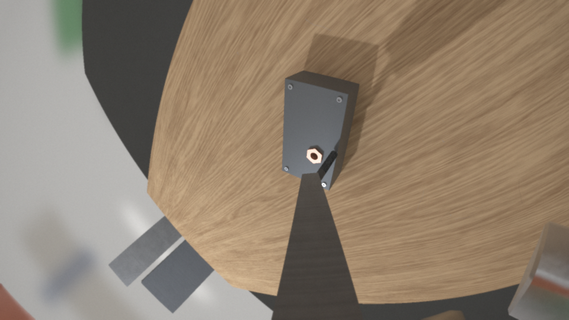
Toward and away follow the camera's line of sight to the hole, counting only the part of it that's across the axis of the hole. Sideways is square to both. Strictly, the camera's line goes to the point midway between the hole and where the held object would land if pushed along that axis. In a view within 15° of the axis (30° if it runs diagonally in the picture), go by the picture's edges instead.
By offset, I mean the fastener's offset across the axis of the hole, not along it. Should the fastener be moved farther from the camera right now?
Yes
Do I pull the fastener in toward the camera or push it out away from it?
Push it out away from the camera, 15 mm.
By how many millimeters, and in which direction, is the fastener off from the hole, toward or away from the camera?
15 mm toward the camera
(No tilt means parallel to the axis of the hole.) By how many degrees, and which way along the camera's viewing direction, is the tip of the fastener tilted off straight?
4° toward the camera
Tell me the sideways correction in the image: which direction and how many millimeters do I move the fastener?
Left, 11 mm
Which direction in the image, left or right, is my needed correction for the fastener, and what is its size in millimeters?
Left, 11 mm
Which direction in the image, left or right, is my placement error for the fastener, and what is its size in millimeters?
Right, 11 mm
